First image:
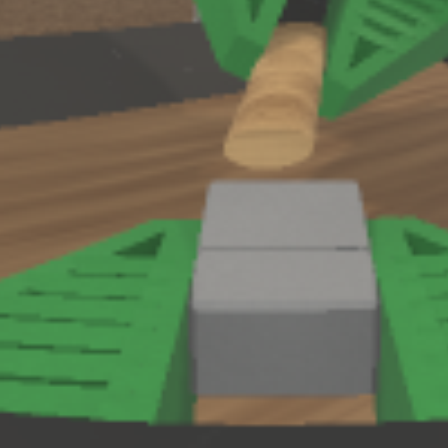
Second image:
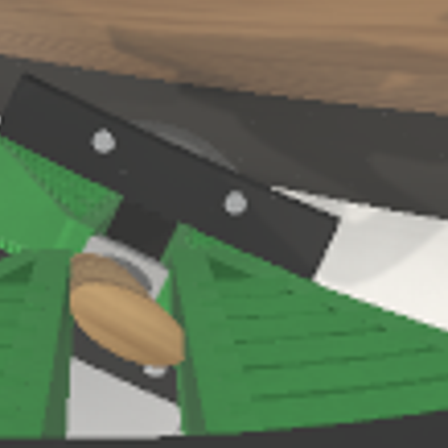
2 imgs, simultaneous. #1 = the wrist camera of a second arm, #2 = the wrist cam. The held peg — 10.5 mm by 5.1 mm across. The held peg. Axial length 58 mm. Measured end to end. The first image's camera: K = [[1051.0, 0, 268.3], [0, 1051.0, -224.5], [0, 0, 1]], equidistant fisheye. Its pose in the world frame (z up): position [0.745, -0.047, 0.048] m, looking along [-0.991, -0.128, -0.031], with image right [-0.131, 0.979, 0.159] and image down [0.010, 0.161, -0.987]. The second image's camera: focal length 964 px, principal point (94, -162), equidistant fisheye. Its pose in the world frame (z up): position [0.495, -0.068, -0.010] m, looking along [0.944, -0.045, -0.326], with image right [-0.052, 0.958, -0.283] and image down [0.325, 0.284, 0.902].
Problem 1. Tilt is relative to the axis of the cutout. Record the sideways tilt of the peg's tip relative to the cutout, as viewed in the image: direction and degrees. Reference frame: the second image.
Left, 4°

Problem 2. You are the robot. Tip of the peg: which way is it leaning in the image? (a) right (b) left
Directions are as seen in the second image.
b

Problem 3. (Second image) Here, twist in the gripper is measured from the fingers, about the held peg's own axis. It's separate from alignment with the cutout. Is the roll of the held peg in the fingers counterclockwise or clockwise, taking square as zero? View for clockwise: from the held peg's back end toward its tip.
Clockwise
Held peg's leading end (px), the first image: (268, 147)
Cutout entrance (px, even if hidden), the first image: (283, 223)
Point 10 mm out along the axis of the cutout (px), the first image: (283, 184)
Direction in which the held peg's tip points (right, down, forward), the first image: [-0.08, -0.02, -1.00]
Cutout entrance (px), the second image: (118, 277)
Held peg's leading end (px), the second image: (104, 277)
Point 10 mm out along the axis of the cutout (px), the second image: (116, 280)
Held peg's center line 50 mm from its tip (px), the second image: (123, 314)
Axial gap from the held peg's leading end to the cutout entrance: 23.0 mm
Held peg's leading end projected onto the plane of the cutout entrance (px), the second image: (110, 268)
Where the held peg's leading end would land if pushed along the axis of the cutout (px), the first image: (265, 230)
